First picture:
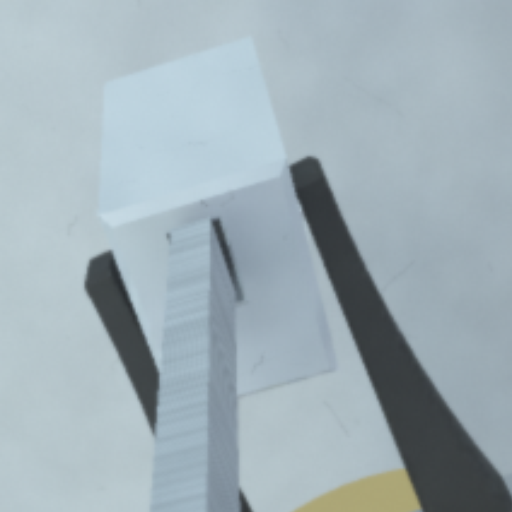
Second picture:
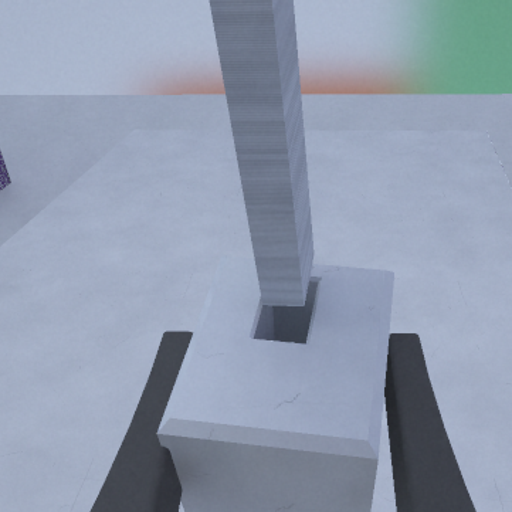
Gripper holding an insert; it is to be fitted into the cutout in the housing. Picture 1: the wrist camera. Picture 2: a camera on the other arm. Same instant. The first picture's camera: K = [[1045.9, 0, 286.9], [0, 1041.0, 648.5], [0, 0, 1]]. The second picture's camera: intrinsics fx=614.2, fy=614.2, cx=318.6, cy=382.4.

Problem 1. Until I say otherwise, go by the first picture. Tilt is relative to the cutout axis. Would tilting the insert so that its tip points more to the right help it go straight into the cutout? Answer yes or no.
no
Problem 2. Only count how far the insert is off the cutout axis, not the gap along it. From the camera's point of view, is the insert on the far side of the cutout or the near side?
The near side
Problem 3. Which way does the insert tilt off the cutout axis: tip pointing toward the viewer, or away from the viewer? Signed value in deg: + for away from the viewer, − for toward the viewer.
-0.5
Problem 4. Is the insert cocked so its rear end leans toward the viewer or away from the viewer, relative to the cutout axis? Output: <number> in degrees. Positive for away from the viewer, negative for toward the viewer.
0.5
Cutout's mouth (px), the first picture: (208, 269)
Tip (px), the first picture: (203, 260)
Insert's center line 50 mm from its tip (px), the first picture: (199, 465)
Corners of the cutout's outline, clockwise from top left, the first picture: (170, 235), (219, 220), (244, 301), (197, 315)
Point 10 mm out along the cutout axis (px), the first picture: (212, 300)
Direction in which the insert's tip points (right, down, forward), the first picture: [-0.05, -0.71, 0.70]
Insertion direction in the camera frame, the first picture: [-0.11, -0.70, 0.71]
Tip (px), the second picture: (289, 278)
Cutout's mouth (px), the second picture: (287, 306)
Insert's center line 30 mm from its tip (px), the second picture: (262, 62)
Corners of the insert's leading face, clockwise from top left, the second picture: (275, 253), (314, 254), (304, 306), (262, 305)
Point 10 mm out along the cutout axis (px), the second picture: (284, 251)
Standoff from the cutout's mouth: 2.9 mm
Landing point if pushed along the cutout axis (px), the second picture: (290, 293)
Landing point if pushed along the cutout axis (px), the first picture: (202, 251)
